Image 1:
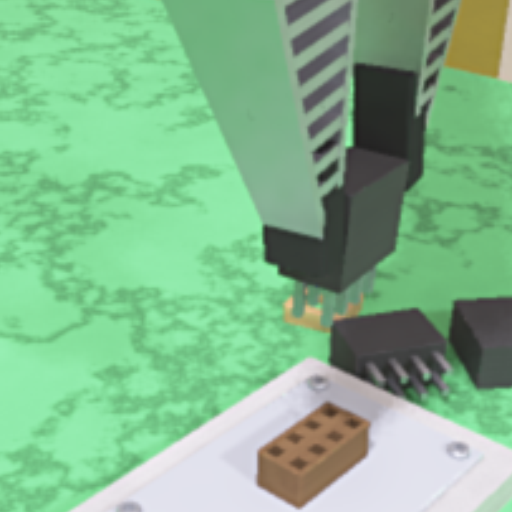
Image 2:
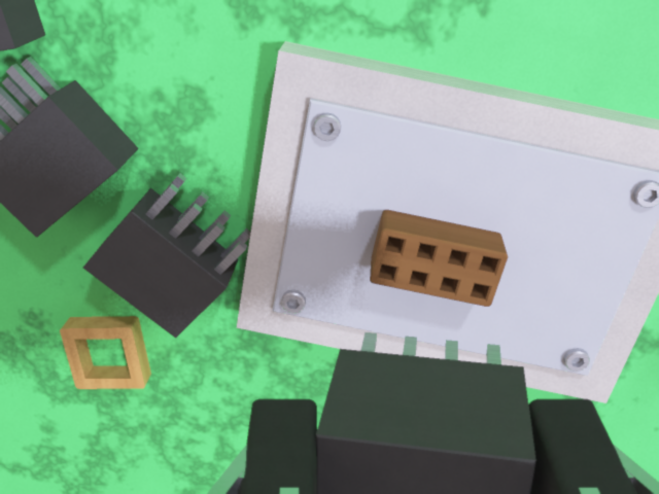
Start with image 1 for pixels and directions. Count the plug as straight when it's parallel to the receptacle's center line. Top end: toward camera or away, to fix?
toward

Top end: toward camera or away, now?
away

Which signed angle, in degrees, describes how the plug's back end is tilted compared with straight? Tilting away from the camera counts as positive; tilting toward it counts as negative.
+4°

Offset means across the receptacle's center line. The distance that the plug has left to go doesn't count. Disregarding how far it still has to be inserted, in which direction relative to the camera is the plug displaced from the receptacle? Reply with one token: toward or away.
away

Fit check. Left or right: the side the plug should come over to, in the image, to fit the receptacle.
Left

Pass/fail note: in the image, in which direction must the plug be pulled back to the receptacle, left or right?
Left

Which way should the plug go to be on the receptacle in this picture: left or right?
left

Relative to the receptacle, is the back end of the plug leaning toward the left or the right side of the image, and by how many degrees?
Toward the right side, 3 degrees

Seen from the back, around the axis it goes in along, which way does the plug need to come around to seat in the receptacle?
Clockwise

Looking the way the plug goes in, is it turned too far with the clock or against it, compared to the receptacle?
Against it
